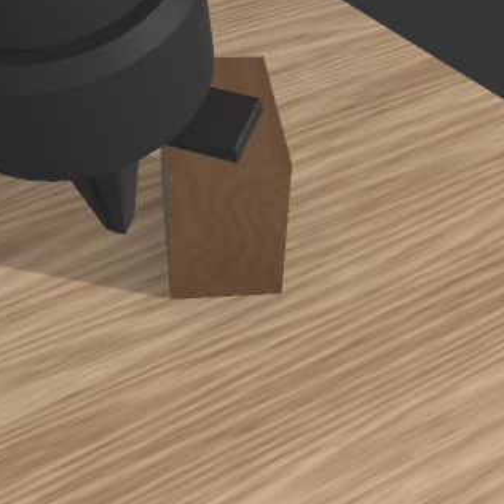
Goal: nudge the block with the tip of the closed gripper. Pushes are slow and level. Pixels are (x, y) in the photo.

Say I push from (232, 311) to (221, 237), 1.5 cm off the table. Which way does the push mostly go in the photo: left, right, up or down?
up

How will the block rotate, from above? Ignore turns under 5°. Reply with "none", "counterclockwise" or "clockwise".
none
